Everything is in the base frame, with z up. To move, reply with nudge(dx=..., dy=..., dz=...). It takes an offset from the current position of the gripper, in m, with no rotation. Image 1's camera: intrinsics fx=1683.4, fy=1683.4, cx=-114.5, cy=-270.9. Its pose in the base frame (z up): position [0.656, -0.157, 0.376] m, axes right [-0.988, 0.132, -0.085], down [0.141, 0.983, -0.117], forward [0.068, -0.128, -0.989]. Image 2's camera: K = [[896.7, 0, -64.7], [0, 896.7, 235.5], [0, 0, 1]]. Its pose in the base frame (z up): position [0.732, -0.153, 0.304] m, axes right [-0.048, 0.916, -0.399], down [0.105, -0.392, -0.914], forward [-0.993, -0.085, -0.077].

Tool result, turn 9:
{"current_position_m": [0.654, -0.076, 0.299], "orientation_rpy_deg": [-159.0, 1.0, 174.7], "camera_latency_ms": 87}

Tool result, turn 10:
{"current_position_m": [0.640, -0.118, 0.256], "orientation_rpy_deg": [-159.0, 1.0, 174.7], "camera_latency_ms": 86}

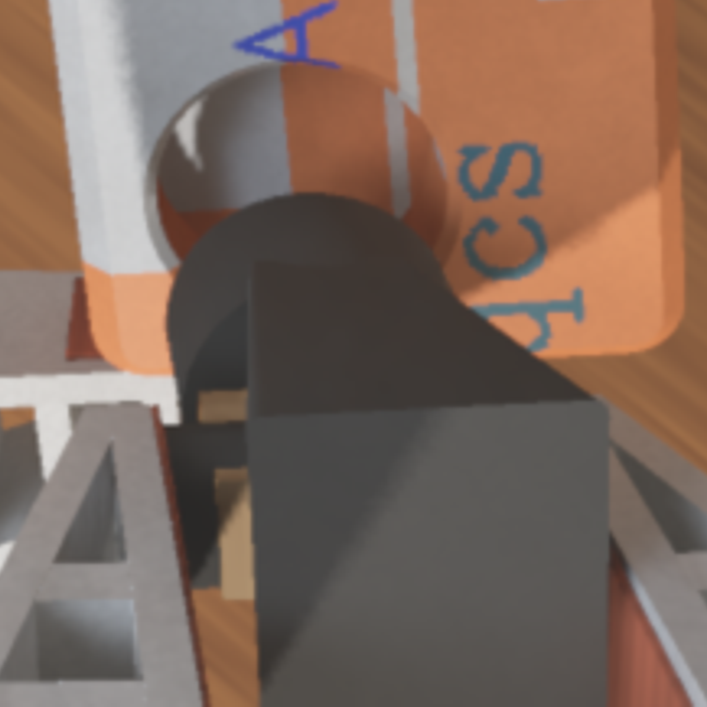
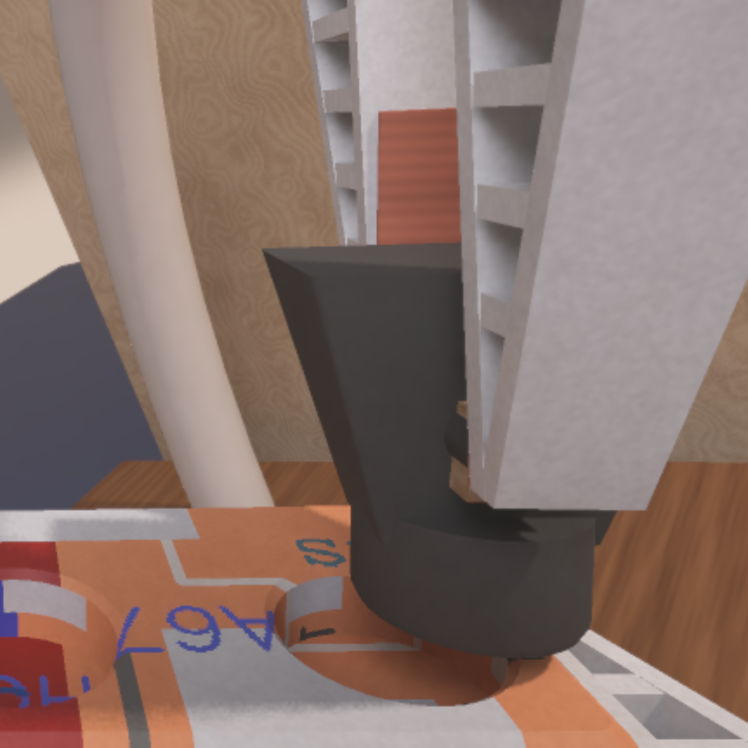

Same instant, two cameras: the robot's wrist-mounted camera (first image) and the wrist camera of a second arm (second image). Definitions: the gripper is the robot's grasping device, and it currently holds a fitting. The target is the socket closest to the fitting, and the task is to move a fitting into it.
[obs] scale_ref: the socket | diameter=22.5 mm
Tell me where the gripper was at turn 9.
[0.654, -0.076, 0.299]
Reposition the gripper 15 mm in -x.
nudge(dx=-0.015, dy=0.000, dz=0.000)
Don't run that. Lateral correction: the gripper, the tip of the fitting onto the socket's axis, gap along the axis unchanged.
nudge(dx=-0.001, dy=-0.007, dz=0.003)
